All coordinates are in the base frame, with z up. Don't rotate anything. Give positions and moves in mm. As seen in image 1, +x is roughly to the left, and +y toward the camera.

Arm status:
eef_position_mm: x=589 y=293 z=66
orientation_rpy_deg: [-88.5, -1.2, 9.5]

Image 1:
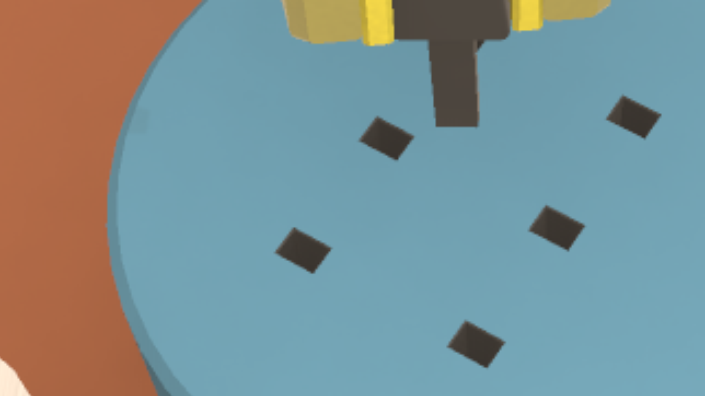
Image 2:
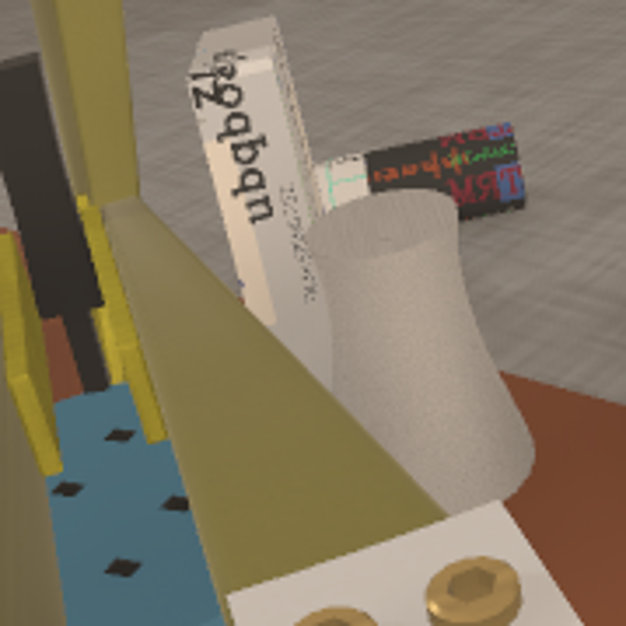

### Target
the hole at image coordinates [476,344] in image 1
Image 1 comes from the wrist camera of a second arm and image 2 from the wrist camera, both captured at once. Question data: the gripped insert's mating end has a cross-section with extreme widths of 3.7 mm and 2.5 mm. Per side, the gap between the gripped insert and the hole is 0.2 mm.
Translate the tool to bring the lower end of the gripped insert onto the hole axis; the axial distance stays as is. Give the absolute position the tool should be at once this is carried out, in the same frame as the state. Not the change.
x=587 y=306 z=66

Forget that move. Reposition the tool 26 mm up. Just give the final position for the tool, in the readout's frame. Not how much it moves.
x=589 y=293 z=92
